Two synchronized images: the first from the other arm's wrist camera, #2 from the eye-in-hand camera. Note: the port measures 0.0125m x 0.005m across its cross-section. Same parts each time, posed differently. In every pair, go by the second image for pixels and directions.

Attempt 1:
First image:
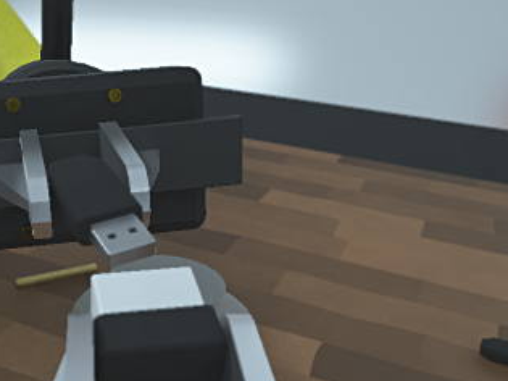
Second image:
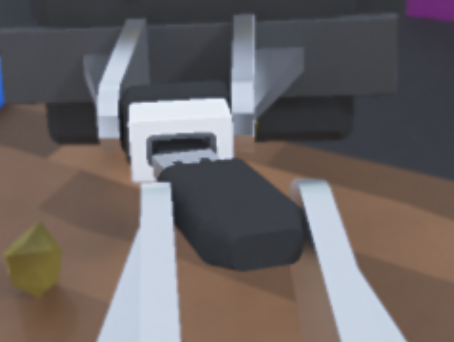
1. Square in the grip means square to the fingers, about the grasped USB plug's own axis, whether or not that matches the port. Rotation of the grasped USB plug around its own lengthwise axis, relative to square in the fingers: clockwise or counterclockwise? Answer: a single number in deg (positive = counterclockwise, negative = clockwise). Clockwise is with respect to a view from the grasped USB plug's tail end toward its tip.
0
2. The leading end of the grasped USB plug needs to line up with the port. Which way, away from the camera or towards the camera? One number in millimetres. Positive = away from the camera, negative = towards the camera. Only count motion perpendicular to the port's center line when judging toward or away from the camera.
1
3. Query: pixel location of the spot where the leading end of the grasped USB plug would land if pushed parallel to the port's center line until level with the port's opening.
(179, 143)
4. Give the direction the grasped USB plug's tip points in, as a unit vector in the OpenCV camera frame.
[-0.26, -0.28, 0.93]

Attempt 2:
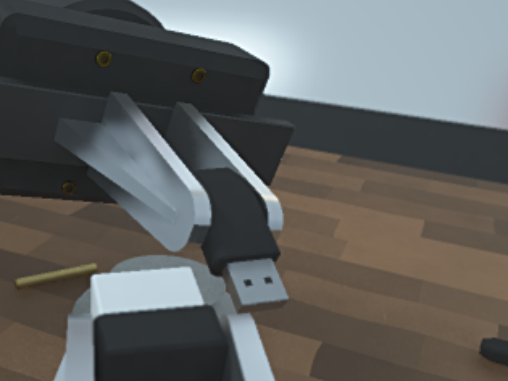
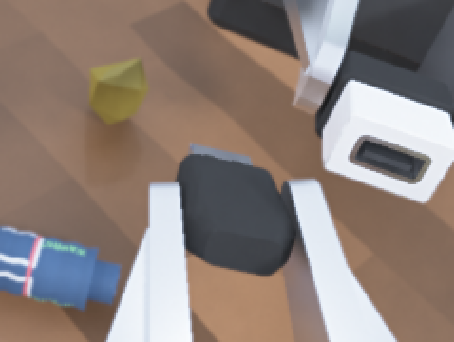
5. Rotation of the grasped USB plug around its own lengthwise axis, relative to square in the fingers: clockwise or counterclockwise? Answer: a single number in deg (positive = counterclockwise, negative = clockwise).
-14
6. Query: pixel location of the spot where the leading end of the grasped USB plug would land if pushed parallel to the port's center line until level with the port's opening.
(219, 150)
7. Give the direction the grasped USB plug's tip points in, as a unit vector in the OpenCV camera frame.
[0.01, -0.30, 0.95]

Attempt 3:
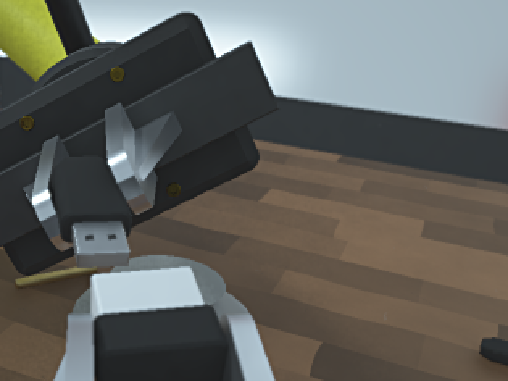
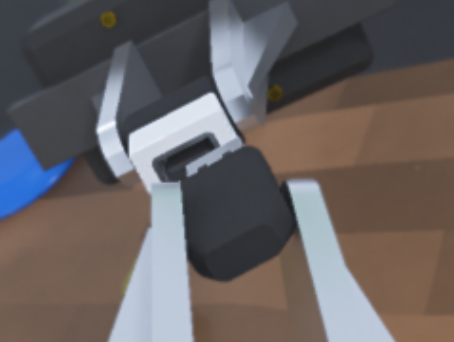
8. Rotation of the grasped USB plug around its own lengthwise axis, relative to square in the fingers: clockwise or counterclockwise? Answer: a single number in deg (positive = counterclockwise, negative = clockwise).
30
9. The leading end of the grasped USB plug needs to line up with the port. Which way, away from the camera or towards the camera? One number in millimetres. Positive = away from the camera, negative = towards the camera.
3
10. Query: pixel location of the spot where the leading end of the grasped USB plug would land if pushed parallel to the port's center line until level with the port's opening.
(212, 141)
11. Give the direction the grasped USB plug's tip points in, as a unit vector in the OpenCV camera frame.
[0.01, -0.30, 0.95]

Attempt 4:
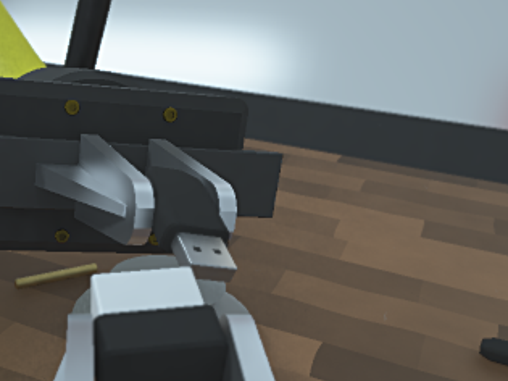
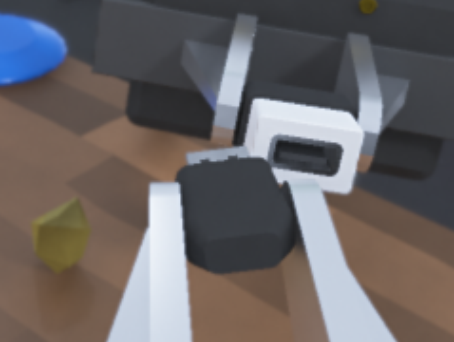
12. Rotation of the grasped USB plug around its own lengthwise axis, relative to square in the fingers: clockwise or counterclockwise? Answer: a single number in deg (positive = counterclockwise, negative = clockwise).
6
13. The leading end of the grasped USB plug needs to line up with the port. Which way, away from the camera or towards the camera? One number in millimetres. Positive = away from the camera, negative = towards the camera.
6
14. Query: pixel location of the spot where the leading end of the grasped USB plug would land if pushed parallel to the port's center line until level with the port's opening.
(216, 149)
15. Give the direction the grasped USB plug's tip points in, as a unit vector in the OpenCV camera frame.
[0.01, -0.30, 0.95]

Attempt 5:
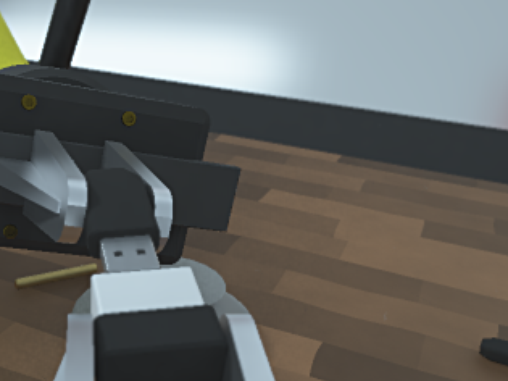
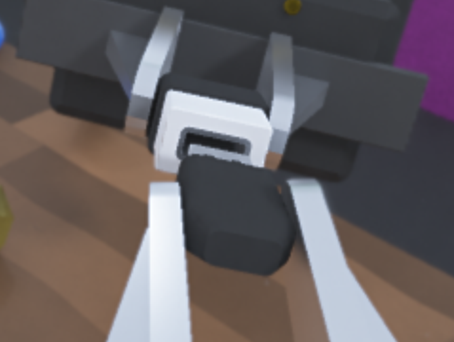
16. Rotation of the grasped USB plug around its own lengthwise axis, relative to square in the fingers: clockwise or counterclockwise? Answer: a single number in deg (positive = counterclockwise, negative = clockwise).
-14
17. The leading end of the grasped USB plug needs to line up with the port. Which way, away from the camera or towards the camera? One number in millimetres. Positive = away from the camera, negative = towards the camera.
0
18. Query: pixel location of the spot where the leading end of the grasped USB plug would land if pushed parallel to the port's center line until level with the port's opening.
(214, 150)
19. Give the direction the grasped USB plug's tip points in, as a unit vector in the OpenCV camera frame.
[0.01, -0.30, 0.95]

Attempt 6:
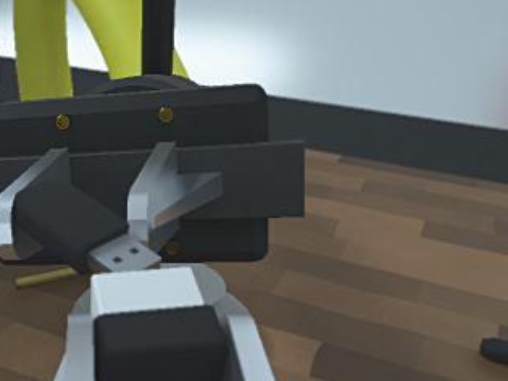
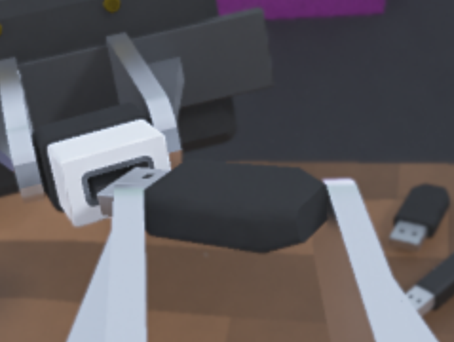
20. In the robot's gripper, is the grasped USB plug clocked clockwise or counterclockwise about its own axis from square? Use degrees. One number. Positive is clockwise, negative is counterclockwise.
-18
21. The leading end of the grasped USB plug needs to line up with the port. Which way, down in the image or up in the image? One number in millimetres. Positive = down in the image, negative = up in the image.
0
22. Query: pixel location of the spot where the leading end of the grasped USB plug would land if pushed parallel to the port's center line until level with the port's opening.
(111, 182)
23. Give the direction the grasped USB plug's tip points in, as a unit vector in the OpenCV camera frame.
[-0.76, -0.03, 0.65]
